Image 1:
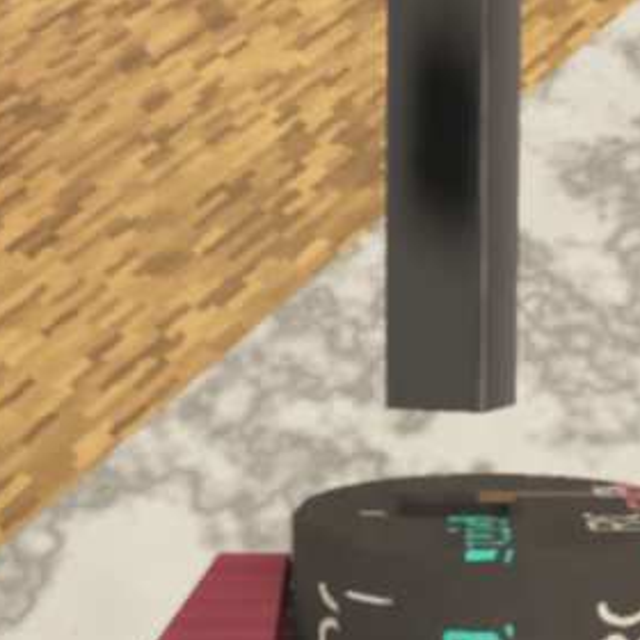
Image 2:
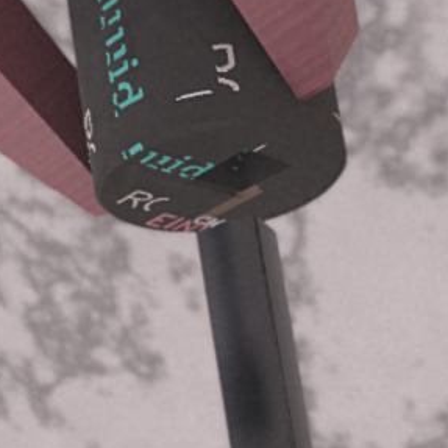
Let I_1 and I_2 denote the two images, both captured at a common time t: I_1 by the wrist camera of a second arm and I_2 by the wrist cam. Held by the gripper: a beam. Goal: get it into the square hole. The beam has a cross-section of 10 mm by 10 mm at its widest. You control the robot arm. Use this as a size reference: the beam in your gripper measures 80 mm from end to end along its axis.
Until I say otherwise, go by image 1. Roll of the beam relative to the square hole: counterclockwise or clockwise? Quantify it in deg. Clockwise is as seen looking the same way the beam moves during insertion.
Clockwise, 21 degrees
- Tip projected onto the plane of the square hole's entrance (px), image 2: (226, 169)
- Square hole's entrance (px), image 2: (244, 175)
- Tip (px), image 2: (236, 232)
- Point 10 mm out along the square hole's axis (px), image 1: (454, 404)
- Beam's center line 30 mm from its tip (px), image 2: (268, 424)
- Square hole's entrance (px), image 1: (453, 504)
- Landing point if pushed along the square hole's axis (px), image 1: (451, 512)
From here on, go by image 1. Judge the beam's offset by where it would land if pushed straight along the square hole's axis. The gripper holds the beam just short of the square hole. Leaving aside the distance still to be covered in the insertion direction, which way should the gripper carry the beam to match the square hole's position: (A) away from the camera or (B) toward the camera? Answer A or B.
A
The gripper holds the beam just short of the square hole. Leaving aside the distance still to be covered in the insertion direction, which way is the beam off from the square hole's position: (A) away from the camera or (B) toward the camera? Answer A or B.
B
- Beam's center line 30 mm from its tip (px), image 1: (454, 85)
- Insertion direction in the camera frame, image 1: [-0.01, 1.00, 0.08]
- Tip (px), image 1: (452, 406)
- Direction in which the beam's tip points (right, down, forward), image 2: [-0.16, -0.98, 0.09]
